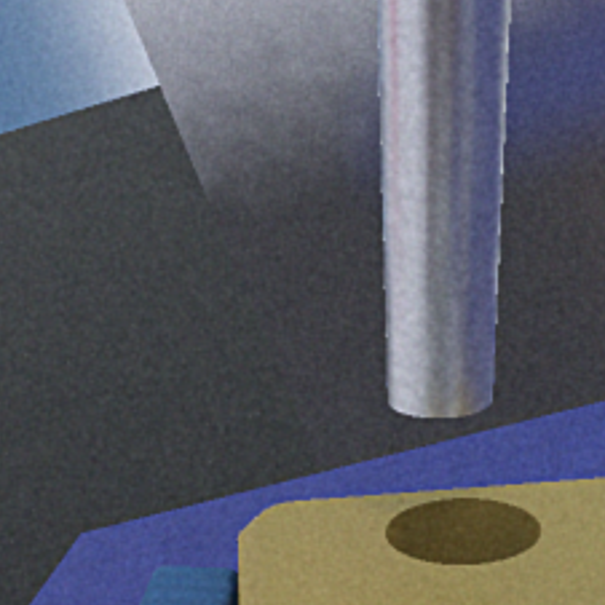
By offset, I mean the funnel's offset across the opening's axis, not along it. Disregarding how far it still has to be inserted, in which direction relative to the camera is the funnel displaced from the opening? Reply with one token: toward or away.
away

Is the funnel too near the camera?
No

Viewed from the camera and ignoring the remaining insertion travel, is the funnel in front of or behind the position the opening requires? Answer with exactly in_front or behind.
behind

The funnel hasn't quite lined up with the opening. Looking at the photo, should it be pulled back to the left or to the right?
It should be pulled back to the right.

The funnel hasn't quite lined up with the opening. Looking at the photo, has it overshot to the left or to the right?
It has overshot to the left.

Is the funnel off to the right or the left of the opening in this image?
The left
